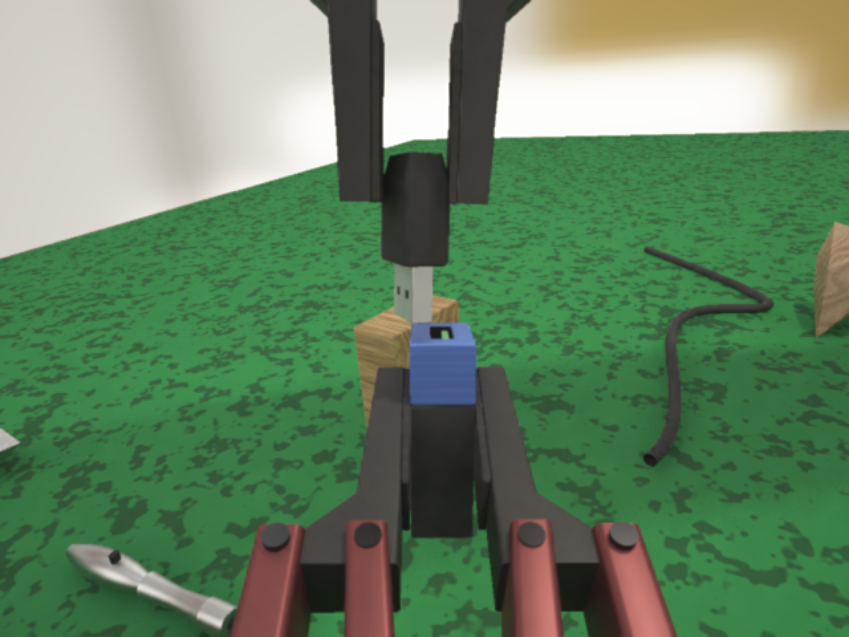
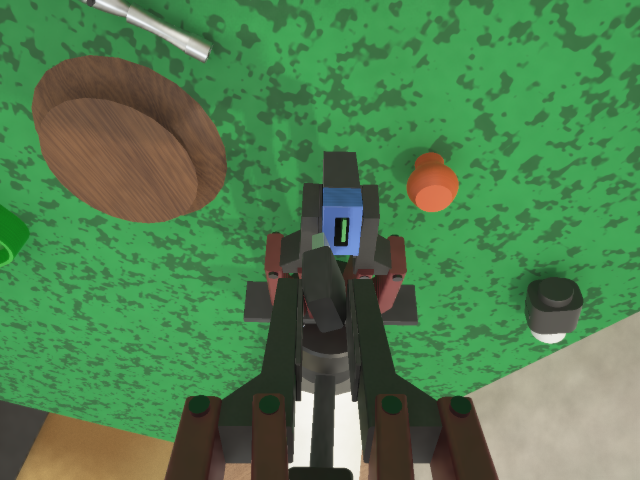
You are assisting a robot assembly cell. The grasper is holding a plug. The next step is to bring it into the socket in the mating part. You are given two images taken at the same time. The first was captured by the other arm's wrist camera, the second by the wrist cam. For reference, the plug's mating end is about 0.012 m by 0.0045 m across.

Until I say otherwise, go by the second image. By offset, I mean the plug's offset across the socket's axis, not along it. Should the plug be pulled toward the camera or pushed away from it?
pulled
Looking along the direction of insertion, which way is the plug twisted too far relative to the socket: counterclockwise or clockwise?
counterclockwise
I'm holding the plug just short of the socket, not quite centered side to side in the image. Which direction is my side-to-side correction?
Rightward.
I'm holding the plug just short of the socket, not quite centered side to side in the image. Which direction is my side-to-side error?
Leftward.
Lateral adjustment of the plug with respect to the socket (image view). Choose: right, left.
Right
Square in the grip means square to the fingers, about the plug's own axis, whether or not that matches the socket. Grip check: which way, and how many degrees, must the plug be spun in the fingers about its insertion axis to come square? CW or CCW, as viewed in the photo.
CW 20.6°
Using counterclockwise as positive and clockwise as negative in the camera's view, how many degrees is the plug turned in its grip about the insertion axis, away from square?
+20.6°
